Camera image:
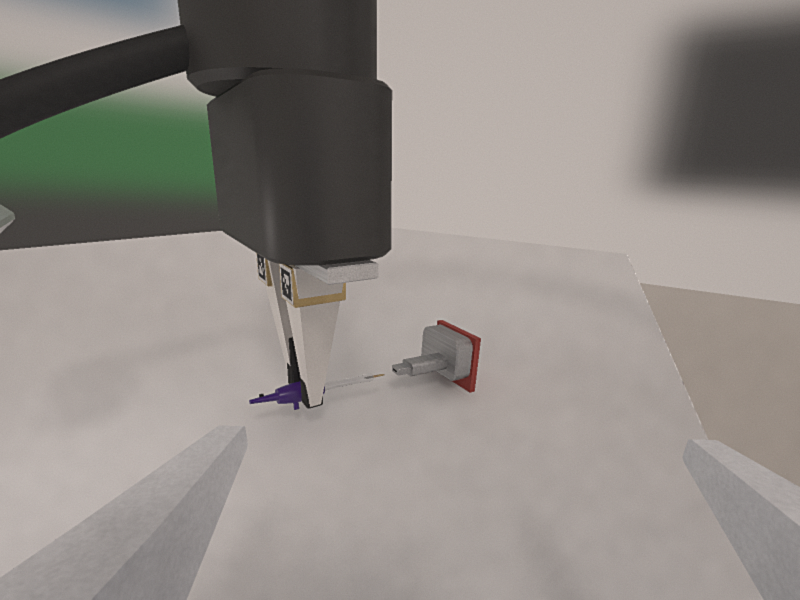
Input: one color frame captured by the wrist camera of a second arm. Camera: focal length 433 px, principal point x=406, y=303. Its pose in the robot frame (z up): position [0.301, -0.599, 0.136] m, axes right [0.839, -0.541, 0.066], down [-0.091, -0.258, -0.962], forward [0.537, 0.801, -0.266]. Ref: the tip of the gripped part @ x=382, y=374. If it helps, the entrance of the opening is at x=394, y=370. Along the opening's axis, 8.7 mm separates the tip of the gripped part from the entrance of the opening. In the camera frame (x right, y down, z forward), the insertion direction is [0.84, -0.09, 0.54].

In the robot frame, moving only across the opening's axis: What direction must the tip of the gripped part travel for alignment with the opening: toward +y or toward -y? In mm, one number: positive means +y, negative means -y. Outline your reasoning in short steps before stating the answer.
Move toward the bottom of the picture ≈ -1.0 mm, along [0.00, -0.48, -0.88]
Move away from the viewer ≈ 0.9 mm, along [0.00, 0.88, -0.48]
y: -1.0 × -0.48 + 0.9 × 0.88 = 1.3 mm
So: 1.3
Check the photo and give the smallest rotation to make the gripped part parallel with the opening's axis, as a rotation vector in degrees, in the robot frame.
[0, 0, 0]
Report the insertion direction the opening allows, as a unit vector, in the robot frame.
[1.00, 0.00, 0.00]
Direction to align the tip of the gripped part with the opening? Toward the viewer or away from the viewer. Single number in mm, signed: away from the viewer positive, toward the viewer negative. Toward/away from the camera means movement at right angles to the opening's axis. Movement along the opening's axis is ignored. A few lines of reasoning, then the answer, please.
Leading end at x=382, y=374, opening at x=394, y=370
Gap along the axis ≈ 8.7 mm
Pushed straight in, it lands at x=395, y=371
Its miss has a component of 0.8 px toward the viewer
Scale that way ≈ 0.85 px/mm
Offset = 0.8 / 0.85 = 0.9 mm
So: 0.9
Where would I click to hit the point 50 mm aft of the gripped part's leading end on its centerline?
x=297, y=392
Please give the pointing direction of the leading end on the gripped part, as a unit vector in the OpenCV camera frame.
[0.84, -0.09, 0.54]
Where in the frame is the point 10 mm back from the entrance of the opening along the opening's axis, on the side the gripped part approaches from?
x=379, y=373
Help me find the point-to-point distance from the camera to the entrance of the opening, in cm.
25.5 cm
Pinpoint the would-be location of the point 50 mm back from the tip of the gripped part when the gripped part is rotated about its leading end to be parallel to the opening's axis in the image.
x=297, y=392
